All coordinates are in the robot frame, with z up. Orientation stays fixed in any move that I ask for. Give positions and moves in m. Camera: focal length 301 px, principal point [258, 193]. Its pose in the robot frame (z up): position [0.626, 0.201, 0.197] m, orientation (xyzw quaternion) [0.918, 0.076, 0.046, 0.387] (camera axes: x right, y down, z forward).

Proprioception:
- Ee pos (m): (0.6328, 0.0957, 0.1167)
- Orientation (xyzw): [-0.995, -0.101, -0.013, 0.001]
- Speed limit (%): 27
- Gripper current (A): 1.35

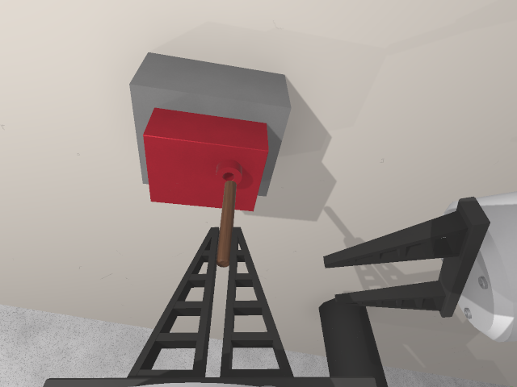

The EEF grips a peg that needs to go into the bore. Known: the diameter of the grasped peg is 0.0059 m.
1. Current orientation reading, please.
[-0.995, -0.101, -0.013, 0.001]
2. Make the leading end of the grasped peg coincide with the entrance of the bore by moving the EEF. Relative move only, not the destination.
(-0.0009, -0.0057, -0.0109)
